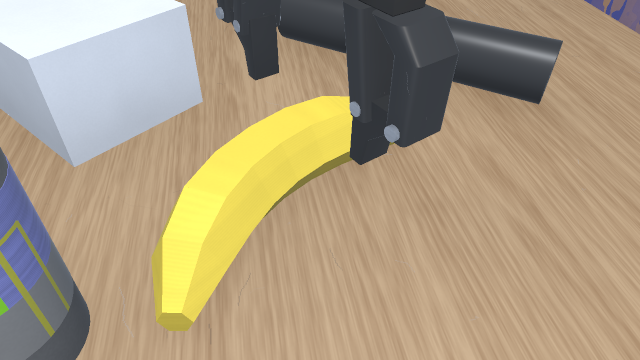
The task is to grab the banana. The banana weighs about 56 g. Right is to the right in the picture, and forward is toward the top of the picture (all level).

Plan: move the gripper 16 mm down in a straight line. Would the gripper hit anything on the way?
No
